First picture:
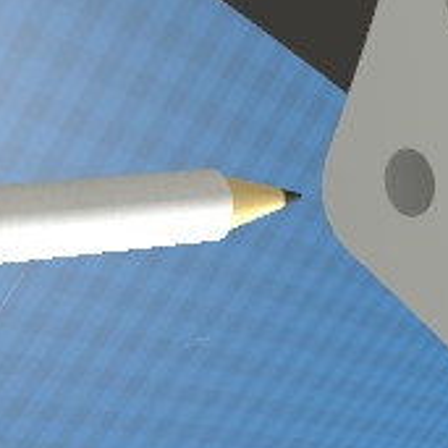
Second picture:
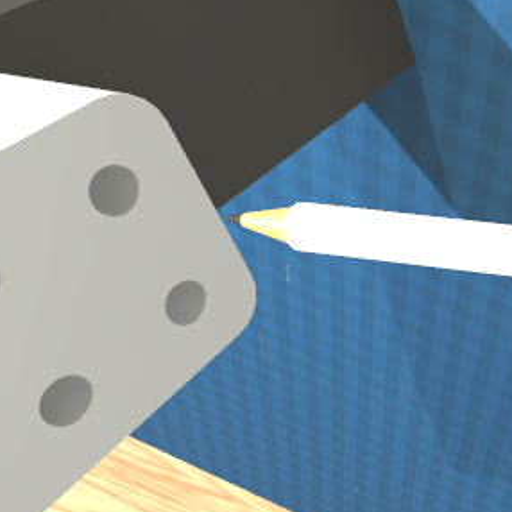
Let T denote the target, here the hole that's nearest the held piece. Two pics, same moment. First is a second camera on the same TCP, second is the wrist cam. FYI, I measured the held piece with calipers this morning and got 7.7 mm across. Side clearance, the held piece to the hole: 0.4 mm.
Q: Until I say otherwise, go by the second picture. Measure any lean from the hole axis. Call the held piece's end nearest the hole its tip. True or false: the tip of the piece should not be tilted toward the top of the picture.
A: False
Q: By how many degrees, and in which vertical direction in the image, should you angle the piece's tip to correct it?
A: 4° up
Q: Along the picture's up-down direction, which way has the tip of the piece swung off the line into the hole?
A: Downward
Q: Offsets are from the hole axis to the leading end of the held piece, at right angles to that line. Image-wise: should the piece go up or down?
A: Up
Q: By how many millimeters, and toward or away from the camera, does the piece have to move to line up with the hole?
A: 0.7 mm toward the camera.
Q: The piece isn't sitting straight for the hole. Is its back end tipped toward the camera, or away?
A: Away
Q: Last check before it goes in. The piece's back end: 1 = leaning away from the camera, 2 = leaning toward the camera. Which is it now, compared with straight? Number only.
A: 1
